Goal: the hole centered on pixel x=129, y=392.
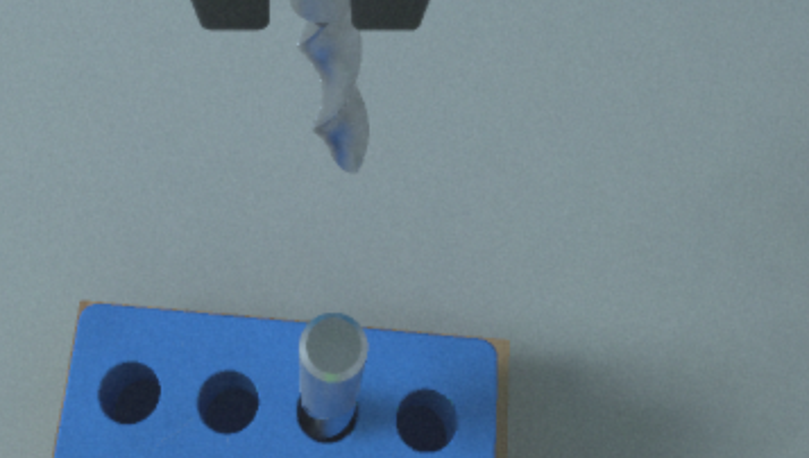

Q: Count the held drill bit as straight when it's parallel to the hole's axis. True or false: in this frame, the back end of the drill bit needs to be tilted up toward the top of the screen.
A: False
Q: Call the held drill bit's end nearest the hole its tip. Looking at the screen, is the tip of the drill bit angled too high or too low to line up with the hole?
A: Too low
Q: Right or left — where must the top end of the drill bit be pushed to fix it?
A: It must be pushed to the right.
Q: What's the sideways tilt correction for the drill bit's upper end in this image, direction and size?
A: Right, 5°
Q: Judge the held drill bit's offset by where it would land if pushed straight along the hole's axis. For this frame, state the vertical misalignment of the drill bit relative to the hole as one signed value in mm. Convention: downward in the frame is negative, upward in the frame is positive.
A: +30 mm
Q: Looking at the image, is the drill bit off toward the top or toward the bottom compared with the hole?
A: It's off toward the top of the image.
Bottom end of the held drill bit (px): (343, 151)
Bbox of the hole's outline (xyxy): [99, 361, 160, 424]
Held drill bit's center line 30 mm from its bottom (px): (328, 37)
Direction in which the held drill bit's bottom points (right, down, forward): [0.07, 0.58, 0.81]
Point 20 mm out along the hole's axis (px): (111, 369)
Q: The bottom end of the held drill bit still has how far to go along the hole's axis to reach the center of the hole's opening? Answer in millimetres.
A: Hard to tell from nearly end-on: roughly 14 to 35 mm. A side view would settle it.
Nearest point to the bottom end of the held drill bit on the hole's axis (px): (100, 355)
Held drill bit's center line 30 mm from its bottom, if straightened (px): (349, 70)
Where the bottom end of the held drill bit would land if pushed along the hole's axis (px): (338, 213)
